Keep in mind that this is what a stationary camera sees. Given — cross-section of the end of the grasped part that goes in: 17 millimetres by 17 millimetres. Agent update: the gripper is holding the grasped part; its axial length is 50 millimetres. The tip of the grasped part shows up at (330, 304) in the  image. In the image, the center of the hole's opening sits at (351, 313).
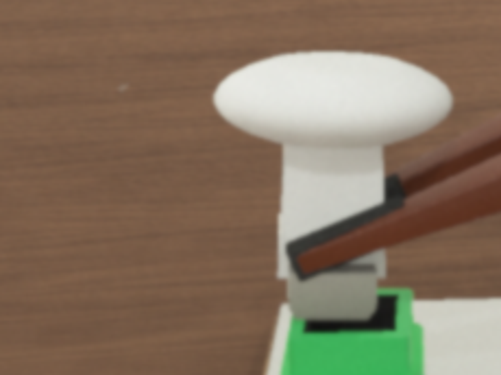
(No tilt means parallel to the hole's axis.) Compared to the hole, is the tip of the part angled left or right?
Left.

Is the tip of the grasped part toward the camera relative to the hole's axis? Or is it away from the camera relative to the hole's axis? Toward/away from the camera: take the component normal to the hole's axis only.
away

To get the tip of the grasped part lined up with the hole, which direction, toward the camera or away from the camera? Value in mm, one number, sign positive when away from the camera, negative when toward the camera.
-2.6

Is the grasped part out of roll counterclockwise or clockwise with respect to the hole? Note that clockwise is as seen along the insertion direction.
counterclockwise

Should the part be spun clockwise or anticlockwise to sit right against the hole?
clockwise

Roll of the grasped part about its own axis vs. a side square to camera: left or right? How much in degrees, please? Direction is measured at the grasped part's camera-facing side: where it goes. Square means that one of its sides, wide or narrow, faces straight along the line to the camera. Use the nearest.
right, 2.4°
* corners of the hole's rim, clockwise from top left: (308, 296), (398, 294), (395, 331), (302, 333)
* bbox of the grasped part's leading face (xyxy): [294, 290, 368, 319]
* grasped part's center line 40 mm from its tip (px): (334, 112)
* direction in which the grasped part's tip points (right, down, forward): [-0.04, 0.93, 0.37]
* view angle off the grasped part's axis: 66.3°
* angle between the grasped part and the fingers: 65.6°
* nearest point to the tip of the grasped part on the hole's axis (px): (351, 308)
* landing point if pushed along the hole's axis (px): (330, 309)
